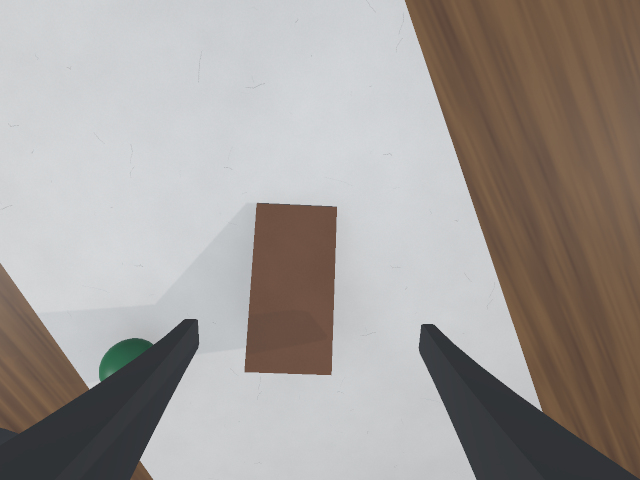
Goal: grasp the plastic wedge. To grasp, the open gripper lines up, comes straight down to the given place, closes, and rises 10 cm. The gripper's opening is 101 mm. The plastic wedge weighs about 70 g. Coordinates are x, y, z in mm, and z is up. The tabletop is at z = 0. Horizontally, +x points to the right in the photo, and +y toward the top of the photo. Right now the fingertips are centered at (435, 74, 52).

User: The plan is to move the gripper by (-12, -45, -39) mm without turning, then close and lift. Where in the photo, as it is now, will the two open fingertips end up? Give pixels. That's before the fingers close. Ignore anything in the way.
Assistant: (206, 367) and (375, 370)

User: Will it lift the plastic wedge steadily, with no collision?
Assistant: No

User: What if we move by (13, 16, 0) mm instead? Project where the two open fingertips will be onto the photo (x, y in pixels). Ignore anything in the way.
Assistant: (224, 297) and (450, 303)

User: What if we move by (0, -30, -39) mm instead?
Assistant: (224, 345) and (397, 349)

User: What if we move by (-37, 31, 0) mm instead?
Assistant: (107, 267) and (341, 273)
